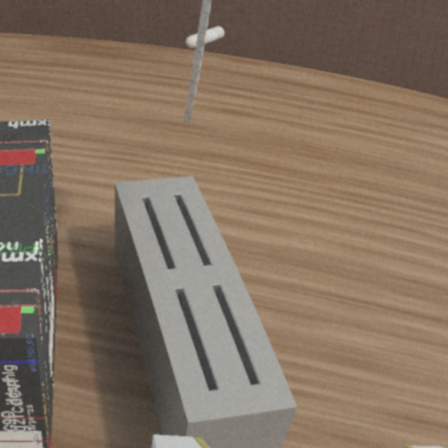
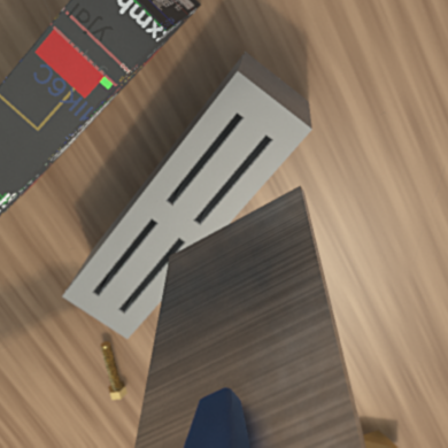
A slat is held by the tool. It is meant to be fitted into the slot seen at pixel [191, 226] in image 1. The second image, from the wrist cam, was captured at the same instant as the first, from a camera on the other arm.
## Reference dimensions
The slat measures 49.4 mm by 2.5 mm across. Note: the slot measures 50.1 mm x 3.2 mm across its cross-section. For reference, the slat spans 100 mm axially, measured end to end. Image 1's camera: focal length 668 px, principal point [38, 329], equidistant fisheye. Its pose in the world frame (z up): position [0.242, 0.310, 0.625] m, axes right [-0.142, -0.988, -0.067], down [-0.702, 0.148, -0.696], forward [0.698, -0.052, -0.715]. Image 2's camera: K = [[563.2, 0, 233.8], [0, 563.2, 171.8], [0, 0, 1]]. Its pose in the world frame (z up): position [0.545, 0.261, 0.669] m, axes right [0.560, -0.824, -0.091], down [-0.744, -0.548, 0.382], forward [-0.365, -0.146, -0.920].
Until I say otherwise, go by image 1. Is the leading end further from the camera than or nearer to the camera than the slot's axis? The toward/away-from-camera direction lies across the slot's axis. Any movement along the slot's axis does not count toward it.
further
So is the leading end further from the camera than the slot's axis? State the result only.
yes
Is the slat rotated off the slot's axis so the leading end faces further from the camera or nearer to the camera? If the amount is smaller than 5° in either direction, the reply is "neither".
neither
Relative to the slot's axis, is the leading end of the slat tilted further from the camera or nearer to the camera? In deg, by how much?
nearer, 2.5°
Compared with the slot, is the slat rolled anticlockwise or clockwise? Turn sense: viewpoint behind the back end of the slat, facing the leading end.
clockwise
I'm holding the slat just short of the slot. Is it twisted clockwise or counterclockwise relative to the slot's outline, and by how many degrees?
Clockwise, 20.8 degrees.
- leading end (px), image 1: [191, 97]
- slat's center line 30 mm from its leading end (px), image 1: [203, 25]
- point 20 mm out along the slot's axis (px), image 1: [195, 187]
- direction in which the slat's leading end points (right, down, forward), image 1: [-0.04, 0.71, 0.70]
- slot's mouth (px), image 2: [231, 181]
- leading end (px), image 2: [234, 224]
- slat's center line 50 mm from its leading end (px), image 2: [235, 331]
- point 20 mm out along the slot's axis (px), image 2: [226, 202]
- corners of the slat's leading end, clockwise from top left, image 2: [169, 255], [300, 185], [304, 190], [173, 261]
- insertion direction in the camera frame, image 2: [0.09, -0.38, 0.92]
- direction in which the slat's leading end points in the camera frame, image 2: [0.00, -0.43, 0.90]
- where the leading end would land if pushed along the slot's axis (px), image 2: [247, 161]
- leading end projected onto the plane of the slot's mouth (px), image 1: [183, 211]
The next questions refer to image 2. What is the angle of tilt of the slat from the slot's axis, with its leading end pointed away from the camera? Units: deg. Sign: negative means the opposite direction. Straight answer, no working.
-2.1
